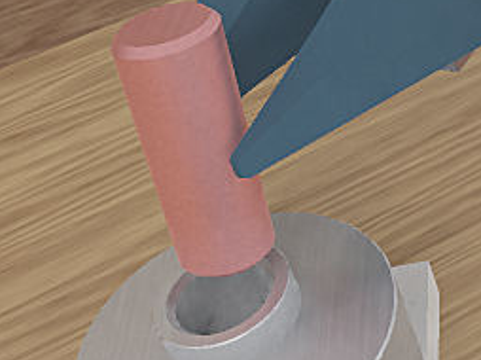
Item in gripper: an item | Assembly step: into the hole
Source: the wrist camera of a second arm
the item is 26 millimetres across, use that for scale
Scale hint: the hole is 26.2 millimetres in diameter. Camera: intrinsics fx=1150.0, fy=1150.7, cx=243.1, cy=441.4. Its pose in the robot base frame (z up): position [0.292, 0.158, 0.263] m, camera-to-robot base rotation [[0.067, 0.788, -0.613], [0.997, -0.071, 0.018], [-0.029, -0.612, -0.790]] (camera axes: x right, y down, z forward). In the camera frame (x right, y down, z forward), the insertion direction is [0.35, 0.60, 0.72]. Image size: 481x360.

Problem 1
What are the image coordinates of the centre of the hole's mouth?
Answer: [219, 291]
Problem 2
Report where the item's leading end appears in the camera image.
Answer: [228, 252]
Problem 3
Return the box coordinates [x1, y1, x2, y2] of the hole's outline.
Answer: [172, 255, 266, 329]
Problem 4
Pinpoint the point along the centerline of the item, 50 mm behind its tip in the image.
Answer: [177, 73]
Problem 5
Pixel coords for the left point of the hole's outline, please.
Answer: [174, 315]
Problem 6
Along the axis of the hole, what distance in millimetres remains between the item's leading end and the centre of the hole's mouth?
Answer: 3.6 mm
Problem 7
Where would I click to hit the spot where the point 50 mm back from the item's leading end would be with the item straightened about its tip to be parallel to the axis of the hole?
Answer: [150, 95]
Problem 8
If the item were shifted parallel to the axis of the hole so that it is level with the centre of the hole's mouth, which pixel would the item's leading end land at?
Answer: [233, 262]
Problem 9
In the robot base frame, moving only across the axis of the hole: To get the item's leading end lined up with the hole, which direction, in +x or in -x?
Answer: +x
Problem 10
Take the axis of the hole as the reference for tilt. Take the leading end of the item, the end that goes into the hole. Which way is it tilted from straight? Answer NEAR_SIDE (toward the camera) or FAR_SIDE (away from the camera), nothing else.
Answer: NEAR_SIDE
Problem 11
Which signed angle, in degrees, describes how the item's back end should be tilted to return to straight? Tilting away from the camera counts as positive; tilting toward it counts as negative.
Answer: -5°
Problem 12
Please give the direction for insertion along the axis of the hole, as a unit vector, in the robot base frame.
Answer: [0.06, 0.32, -0.95]
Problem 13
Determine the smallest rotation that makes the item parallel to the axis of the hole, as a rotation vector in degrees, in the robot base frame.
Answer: [7, 7, 3]
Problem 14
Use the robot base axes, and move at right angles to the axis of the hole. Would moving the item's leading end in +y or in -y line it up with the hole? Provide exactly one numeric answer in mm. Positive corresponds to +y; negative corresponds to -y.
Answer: -4.2
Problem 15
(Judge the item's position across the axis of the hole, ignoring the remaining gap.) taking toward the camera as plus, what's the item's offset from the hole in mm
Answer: -8.2 mm
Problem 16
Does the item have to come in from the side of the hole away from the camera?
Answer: Yes
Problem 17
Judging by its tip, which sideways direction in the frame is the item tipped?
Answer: Left
